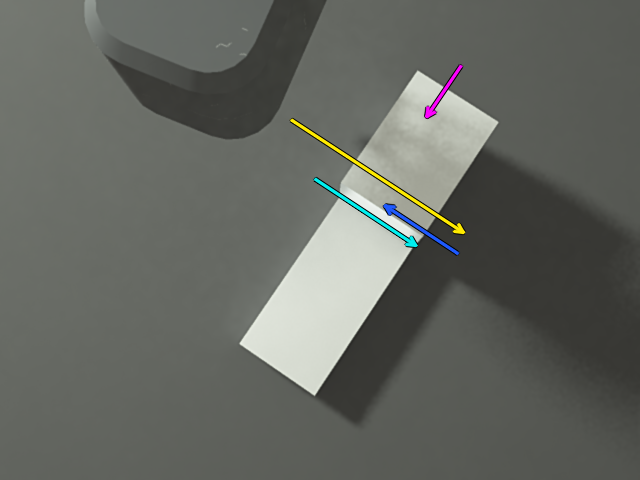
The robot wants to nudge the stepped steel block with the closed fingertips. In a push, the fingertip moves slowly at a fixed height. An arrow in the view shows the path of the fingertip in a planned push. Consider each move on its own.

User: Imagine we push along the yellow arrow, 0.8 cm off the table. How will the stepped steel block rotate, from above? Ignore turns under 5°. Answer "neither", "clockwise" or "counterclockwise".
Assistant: clockwise

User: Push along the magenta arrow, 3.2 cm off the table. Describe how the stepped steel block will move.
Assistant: It slides along with almost no turn.
